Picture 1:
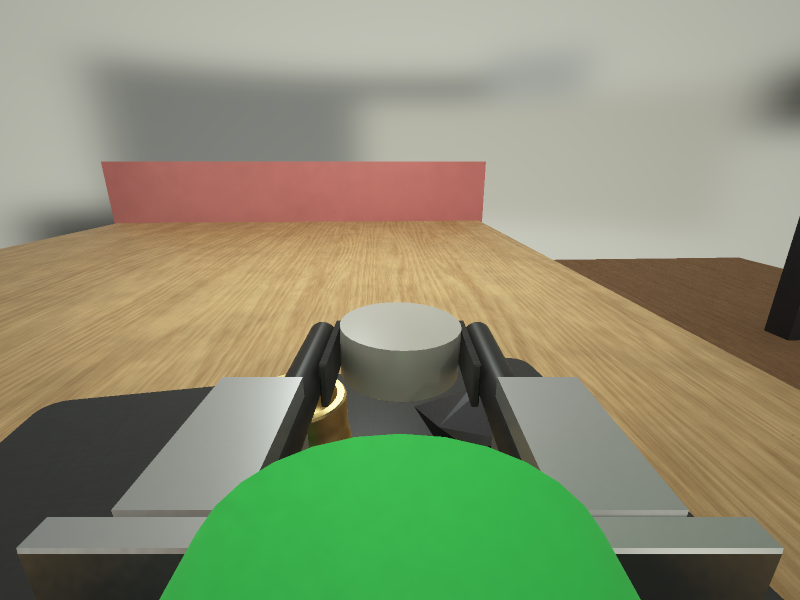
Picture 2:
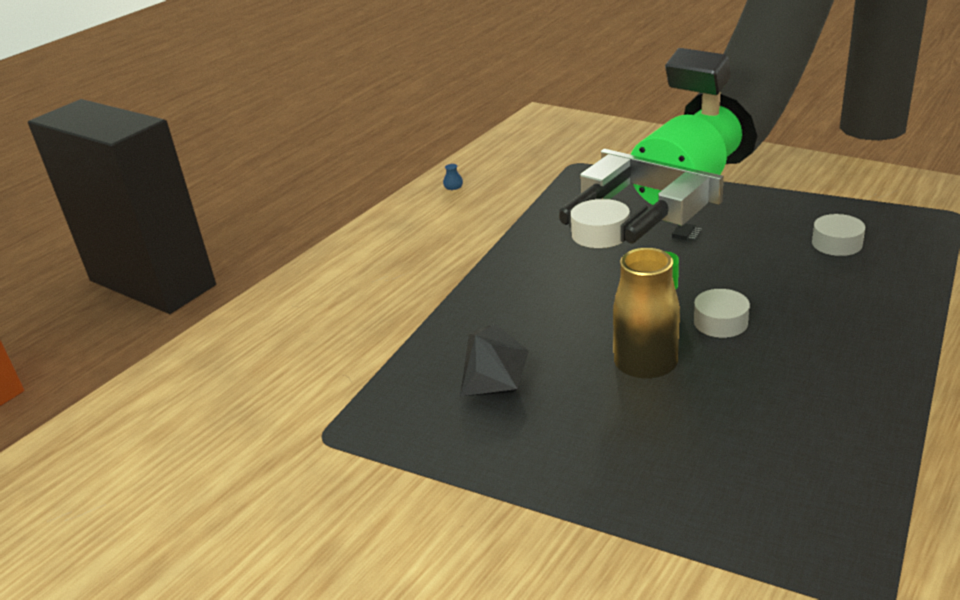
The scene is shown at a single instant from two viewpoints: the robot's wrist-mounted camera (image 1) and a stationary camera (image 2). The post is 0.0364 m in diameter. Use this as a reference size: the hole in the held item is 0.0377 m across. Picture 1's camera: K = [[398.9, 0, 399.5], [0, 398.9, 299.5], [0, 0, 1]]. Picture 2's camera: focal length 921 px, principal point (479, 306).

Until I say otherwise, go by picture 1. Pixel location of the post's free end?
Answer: (296, 394)

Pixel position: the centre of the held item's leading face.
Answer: (399, 369)

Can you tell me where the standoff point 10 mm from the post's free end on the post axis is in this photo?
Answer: (294, 370)

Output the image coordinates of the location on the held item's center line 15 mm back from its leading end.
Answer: (400, 331)

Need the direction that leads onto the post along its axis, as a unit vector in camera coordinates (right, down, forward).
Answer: [0.00, 0.95, 0.32]

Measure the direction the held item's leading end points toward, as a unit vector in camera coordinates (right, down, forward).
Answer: [-0.03, 0.94, 0.34]

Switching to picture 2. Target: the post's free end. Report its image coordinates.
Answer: (646, 260)

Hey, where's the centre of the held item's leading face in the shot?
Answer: (600, 234)

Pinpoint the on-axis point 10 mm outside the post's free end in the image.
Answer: (646, 248)

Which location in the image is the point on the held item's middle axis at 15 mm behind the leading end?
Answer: (600, 215)

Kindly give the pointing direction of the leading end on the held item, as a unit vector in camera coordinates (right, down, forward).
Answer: [0.10, 0.84, 0.53]

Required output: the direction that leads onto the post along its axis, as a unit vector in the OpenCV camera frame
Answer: [0.10, 0.83, 0.56]

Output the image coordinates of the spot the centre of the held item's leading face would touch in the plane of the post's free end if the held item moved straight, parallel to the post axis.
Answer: (601, 247)

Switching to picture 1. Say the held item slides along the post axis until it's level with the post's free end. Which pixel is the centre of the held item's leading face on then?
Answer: (399, 394)
